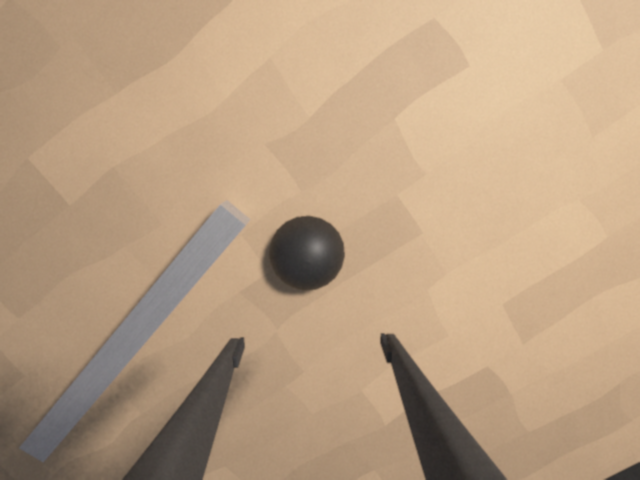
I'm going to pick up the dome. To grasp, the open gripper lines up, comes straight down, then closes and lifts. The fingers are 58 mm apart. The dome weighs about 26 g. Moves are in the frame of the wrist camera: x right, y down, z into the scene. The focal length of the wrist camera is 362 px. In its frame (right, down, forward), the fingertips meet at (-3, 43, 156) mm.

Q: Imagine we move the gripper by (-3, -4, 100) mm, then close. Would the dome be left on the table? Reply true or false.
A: true

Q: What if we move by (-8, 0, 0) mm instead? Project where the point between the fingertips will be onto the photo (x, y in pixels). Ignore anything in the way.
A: (294, 340)

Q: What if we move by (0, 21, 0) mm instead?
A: (312, 389)
